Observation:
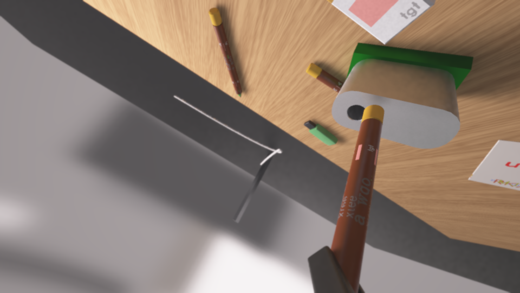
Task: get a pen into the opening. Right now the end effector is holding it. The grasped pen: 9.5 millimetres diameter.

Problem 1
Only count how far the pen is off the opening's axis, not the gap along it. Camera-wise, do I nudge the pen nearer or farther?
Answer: farther
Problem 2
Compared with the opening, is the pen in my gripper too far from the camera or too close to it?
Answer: It's too close to the camera.
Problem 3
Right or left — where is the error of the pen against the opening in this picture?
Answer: Right
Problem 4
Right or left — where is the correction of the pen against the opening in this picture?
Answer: Left
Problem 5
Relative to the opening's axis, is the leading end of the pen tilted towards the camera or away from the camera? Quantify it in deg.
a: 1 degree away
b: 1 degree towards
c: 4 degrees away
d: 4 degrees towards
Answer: d
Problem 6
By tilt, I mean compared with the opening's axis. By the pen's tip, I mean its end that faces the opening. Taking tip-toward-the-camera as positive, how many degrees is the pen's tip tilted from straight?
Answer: 4 degrees
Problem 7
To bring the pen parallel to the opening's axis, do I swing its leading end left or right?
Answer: right
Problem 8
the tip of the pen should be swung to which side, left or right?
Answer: right
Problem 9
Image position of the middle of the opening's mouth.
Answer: (356, 113)
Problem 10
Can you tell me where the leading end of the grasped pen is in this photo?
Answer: (374, 111)
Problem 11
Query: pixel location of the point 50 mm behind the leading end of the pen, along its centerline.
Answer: (359, 188)
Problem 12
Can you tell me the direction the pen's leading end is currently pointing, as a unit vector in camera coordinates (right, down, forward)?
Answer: [0.44, -0.70, 0.56]
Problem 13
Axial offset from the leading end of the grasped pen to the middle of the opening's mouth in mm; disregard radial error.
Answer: 8 mm
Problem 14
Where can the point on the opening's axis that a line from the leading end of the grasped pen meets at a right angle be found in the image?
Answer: (353, 120)
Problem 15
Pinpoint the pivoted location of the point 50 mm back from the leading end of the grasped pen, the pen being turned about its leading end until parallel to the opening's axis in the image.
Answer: (351, 180)
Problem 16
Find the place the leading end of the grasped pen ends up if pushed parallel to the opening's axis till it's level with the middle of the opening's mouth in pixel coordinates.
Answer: (376, 103)
